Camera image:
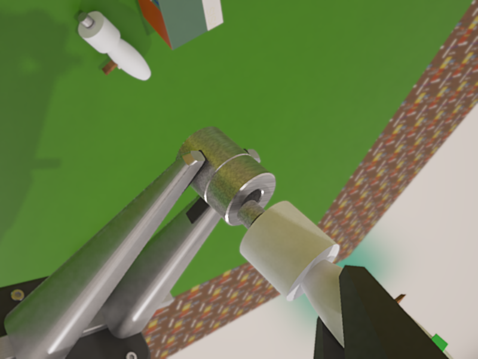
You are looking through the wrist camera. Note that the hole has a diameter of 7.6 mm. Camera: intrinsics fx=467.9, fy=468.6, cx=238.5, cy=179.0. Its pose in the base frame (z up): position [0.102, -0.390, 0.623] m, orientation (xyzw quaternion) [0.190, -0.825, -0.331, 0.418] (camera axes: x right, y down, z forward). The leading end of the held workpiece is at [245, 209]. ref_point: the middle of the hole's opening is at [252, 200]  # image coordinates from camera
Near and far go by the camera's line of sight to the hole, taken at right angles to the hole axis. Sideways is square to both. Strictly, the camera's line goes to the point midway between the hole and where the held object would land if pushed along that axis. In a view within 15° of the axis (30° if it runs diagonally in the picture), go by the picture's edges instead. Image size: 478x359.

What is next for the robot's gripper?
Shift the held workpiece 0.0029 m toward the top of the picture and 0.0021 m to the far side. Then slide it straight in.
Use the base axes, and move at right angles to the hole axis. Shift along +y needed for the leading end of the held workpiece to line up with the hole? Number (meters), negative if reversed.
-0.0019
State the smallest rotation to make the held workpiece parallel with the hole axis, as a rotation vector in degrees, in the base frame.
[0, 2, 0]
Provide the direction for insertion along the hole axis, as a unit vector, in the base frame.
[0.00, 0.15, -0.99]
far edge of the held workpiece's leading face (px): [249, 212]
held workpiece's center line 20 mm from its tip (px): [299, 260]
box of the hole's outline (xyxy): [241, 189, 262, 211]
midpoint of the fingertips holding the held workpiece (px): [338, 291]
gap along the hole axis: 0.0014 m
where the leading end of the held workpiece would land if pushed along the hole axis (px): [242, 206]
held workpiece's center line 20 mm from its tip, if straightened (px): [298, 259]
